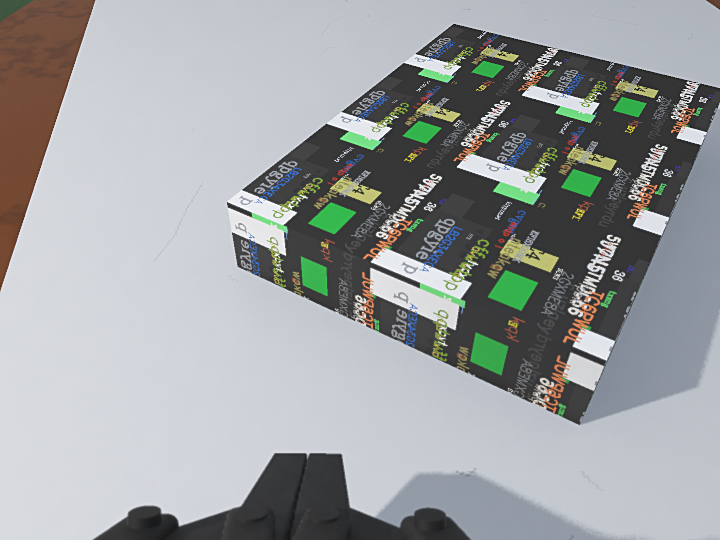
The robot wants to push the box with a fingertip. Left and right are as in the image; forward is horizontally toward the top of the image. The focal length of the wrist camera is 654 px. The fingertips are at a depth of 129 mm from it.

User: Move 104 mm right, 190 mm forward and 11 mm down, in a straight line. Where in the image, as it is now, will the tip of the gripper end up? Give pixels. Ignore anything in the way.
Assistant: [582, 93]

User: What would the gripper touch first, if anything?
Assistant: The box
